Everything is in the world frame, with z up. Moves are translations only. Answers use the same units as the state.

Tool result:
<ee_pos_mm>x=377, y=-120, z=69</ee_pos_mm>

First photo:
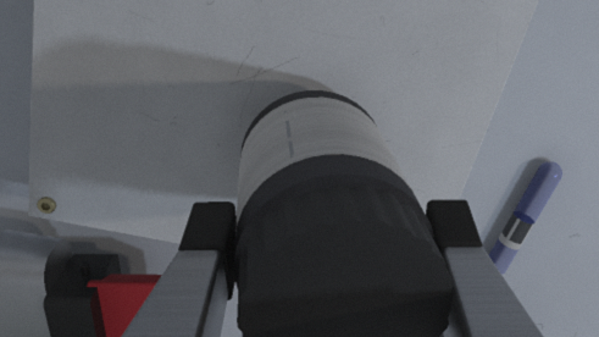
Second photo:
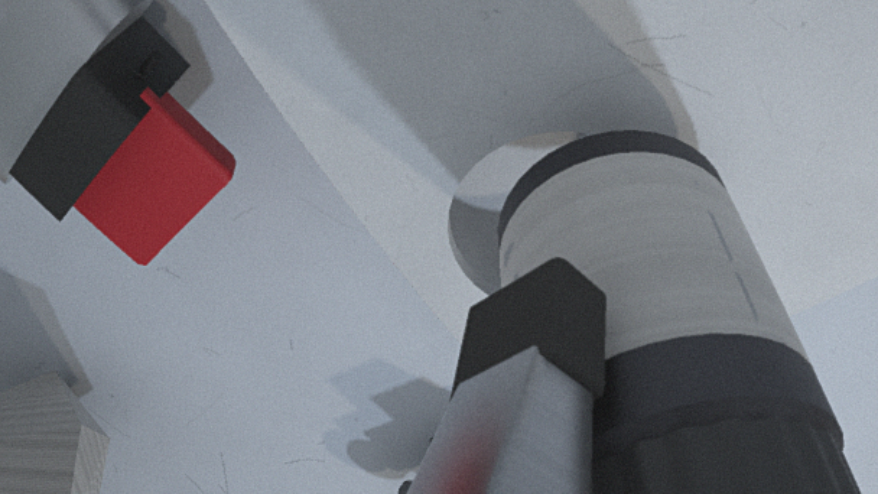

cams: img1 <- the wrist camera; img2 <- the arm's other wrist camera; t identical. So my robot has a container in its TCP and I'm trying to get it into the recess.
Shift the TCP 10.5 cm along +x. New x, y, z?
x=482, y=-120, z=69
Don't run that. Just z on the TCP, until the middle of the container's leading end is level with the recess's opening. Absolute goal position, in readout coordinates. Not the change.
x=377, y=-120, z=61
